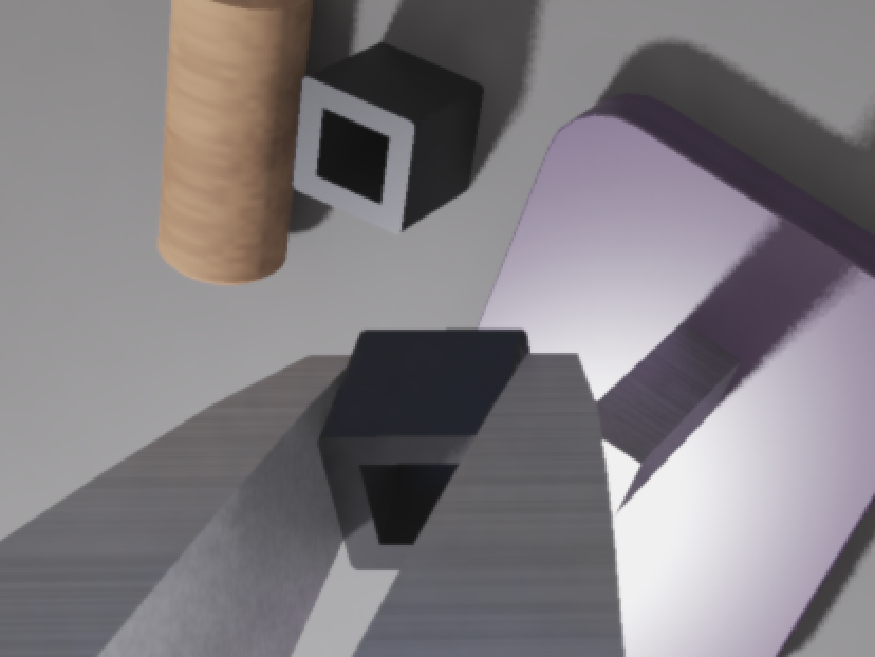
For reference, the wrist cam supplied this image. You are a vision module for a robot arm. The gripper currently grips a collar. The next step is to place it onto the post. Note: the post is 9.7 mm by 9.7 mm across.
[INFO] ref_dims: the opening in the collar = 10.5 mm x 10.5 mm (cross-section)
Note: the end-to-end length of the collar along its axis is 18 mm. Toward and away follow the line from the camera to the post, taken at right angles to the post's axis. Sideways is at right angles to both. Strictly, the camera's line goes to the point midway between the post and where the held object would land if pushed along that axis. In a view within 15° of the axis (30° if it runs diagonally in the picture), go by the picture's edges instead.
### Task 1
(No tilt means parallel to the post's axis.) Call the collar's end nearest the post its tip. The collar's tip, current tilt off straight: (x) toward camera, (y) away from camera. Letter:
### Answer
y
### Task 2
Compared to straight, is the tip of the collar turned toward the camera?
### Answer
No
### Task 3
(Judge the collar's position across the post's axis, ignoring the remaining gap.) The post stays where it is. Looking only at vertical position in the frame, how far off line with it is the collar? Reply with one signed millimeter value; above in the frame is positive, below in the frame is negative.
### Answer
+16.8 mm
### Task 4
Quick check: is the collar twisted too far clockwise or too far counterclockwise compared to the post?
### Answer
counterclockwise
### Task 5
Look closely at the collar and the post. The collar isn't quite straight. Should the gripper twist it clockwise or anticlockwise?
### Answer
clockwise
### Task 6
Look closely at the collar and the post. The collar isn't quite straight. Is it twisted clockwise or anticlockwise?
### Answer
anticlockwise
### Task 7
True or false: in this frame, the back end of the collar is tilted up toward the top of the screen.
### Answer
False
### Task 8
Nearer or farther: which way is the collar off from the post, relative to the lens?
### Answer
Nearer
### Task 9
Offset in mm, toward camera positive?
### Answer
15.7 mm
